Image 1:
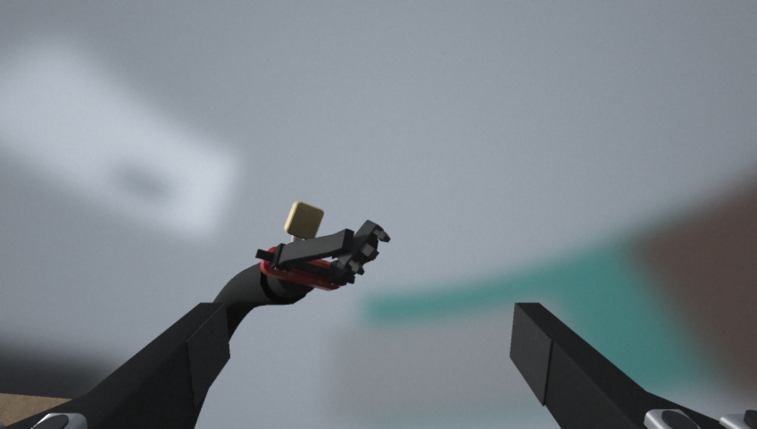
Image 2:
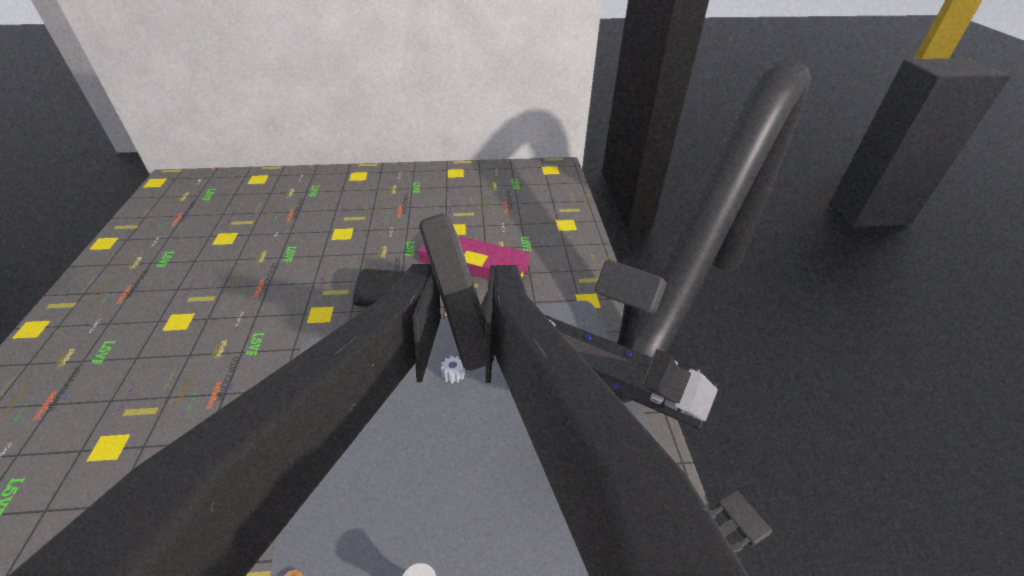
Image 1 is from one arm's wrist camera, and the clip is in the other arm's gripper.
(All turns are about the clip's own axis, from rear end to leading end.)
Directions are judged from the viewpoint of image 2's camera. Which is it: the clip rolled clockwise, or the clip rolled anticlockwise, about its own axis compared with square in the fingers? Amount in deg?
19° anticlockwise
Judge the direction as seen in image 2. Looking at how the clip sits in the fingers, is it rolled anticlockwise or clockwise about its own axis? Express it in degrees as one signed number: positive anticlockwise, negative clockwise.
+19
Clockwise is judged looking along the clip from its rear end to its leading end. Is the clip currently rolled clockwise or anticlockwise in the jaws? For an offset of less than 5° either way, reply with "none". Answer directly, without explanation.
Anticlockwise
